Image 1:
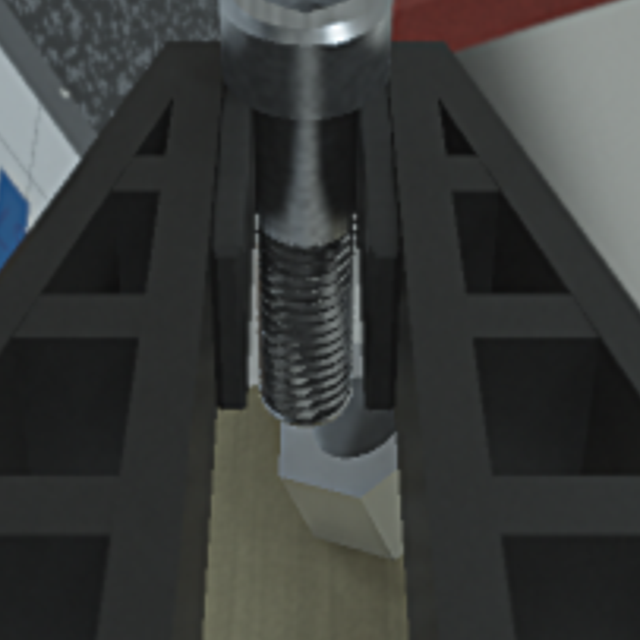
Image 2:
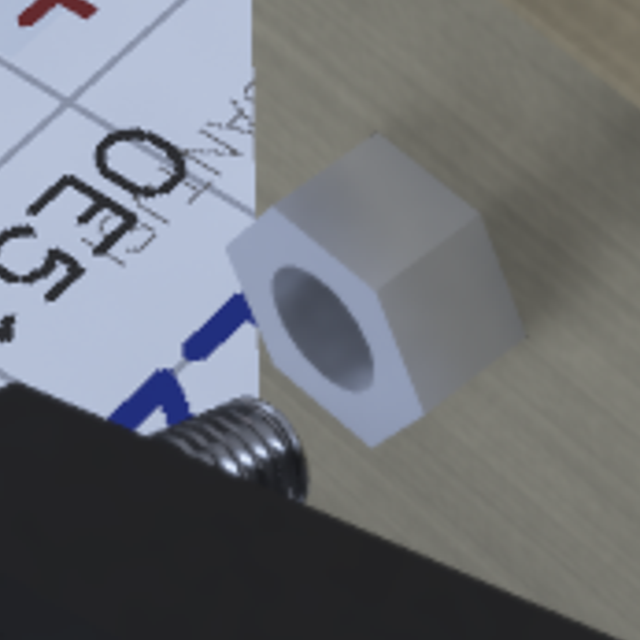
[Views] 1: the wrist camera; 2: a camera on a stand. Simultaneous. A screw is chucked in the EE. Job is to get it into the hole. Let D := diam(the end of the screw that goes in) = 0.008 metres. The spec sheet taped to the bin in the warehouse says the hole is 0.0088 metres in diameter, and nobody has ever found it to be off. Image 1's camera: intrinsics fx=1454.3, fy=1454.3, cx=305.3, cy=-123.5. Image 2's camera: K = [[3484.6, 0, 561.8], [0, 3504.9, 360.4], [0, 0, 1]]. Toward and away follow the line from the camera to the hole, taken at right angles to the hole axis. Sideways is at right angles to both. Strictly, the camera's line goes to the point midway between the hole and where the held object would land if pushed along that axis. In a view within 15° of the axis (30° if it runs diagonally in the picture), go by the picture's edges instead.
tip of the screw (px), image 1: x=305, y=392
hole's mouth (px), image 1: x=358, y=415
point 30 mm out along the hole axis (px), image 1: x=226, y=168
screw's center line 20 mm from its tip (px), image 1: x=305, y=209
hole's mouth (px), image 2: x=322, y=329
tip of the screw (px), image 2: x=263, y=459
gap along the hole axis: 8 mm
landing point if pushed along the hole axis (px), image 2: x=364, y=383
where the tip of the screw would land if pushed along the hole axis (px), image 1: x=339, y=454
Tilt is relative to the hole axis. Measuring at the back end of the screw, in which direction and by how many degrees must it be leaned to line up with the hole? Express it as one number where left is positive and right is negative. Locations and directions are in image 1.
+20°
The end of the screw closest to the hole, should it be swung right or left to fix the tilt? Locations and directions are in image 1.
It should be swung right.
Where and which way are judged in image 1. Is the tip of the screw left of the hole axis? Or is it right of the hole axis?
left
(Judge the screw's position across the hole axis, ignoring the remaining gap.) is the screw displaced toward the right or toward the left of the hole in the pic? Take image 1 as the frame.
toward the left
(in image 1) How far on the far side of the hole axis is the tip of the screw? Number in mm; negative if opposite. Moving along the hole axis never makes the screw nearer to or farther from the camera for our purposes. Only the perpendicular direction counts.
-3
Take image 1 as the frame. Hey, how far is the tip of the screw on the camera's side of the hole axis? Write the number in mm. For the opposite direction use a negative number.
3
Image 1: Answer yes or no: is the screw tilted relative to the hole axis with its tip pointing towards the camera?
no
